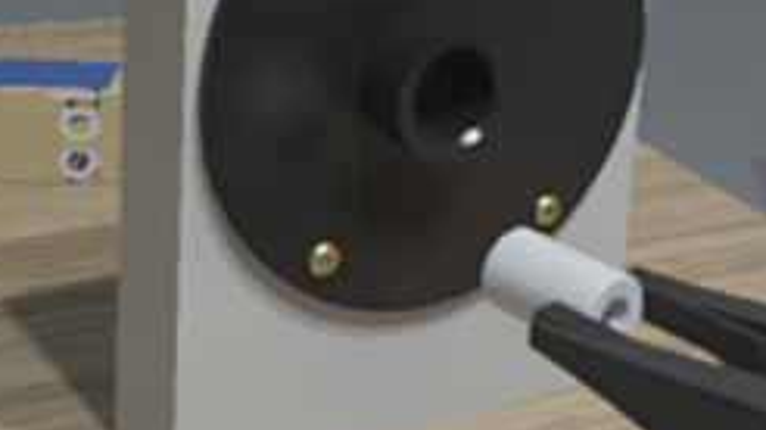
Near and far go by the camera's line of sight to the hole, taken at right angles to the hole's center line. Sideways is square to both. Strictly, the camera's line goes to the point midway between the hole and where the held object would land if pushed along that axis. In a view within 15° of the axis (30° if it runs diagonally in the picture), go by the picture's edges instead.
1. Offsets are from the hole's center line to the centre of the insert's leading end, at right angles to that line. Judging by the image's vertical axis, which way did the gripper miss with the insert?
Down
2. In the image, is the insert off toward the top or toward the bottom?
Bottom
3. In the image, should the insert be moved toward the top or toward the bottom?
Top
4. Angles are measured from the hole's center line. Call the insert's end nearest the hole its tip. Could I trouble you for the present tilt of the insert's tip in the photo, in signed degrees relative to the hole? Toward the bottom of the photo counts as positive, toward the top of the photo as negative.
+4.6°
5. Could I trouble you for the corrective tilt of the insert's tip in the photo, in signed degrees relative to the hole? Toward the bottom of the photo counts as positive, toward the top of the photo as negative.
-4.6°
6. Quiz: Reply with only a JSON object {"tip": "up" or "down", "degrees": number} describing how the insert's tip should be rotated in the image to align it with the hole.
{"tip": "up", "degrees": 4.6}
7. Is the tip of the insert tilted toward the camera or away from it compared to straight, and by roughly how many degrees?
Toward the camera, 7.2°
